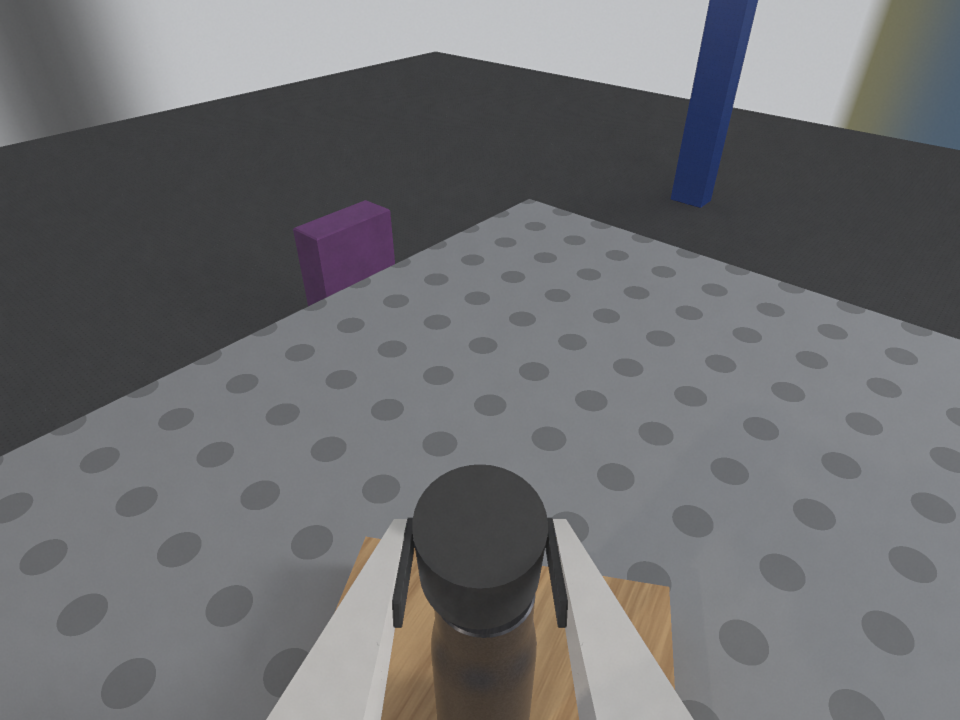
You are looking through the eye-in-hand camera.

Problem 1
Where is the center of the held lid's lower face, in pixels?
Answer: (479,567)

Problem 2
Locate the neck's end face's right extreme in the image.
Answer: (533,587)

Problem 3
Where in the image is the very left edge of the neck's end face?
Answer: (434,587)

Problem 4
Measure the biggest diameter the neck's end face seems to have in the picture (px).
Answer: 98 px

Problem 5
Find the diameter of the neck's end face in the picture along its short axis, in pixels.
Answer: 88 px

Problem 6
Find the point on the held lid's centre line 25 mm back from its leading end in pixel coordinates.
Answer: (480,528)

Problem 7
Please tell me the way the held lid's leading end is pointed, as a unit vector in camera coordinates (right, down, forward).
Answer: [-0.01, 0.68, 0.73]

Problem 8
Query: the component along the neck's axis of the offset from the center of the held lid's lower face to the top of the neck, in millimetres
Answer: 11 mm

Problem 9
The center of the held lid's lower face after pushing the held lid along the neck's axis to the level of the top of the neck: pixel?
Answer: (479,587)

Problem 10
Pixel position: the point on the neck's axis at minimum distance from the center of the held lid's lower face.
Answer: (484,567)

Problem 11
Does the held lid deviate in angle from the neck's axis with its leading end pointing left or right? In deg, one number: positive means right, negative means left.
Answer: 0

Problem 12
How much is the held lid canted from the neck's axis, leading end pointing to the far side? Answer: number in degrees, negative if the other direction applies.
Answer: 10

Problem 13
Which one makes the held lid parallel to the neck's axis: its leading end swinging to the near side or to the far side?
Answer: near side
